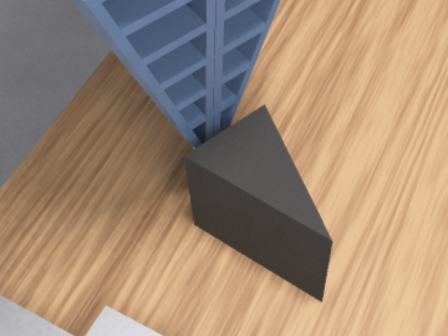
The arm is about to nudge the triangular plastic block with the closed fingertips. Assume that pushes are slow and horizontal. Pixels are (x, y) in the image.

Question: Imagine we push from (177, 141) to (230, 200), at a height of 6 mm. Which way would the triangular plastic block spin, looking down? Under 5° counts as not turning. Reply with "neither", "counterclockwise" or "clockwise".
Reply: neither
